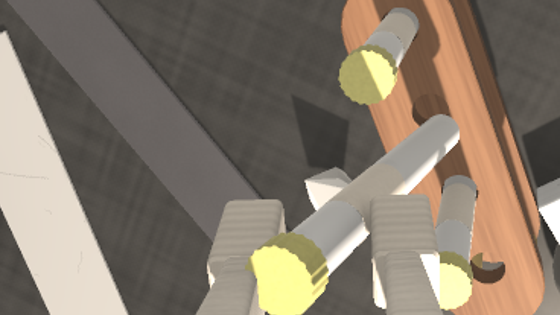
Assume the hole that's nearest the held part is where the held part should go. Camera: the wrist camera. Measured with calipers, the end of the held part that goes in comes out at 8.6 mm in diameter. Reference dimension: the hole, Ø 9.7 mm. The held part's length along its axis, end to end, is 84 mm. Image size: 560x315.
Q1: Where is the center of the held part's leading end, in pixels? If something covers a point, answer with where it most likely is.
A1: (443,131)
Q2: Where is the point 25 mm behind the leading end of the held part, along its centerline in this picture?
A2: (410,160)
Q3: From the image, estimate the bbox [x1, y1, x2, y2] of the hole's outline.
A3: [411, 93, 449, 129]
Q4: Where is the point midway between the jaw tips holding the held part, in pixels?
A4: (328,222)
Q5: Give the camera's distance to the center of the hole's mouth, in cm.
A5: 19.2 cm
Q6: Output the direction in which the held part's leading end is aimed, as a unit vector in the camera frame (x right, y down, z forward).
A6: [0.39, -0.23, 0.89]
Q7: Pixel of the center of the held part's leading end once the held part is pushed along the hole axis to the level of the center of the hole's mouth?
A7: (447,114)
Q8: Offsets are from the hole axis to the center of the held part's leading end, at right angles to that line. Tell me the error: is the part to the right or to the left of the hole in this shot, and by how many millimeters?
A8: To the right, 4.2 millimeters
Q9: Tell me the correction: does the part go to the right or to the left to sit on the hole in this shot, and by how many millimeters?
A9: To the left, 4.2 millimeters
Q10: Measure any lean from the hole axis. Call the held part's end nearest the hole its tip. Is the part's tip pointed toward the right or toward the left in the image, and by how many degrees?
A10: Toward the right, 12°
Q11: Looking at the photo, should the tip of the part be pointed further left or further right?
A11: It should be pointed further left.
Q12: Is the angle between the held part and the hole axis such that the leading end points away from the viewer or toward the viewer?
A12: away
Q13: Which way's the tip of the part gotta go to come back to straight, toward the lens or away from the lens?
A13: Toward
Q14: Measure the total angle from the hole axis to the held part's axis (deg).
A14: 12
